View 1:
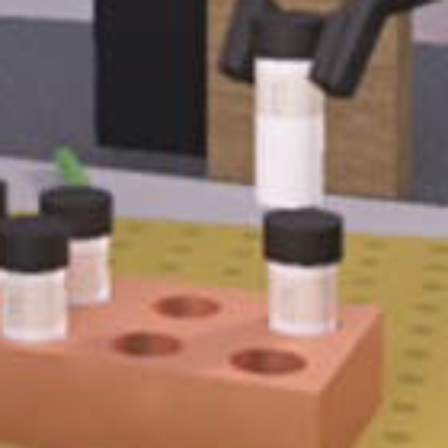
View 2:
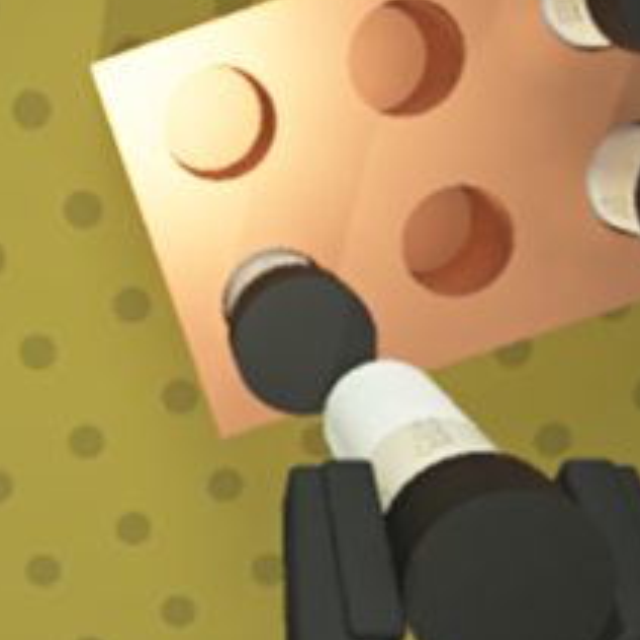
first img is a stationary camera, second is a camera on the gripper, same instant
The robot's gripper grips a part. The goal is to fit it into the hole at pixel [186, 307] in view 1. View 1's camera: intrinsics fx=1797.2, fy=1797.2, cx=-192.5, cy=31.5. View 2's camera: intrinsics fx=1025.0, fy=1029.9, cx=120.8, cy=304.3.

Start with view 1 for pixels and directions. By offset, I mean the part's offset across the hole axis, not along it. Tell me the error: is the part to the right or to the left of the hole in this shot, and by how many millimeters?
To the right, 27 millimeters
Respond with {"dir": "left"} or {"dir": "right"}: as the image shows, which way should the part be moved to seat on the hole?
{"dir": "left"}
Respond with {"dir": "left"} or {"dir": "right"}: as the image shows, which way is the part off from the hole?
{"dir": "right"}
